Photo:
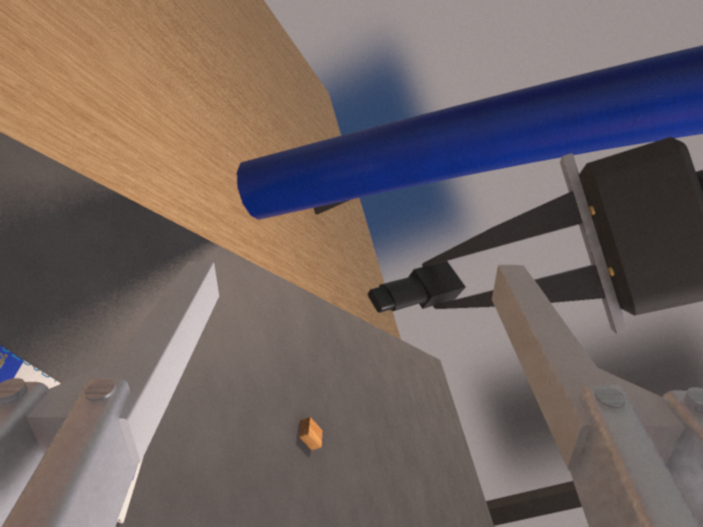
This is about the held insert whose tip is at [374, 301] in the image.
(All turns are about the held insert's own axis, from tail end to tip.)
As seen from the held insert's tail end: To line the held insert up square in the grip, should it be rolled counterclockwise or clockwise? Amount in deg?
counterclockwise, 26.6°
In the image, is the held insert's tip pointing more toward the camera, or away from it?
toward
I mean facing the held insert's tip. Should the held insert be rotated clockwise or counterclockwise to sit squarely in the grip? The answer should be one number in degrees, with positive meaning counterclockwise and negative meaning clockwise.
-26.6
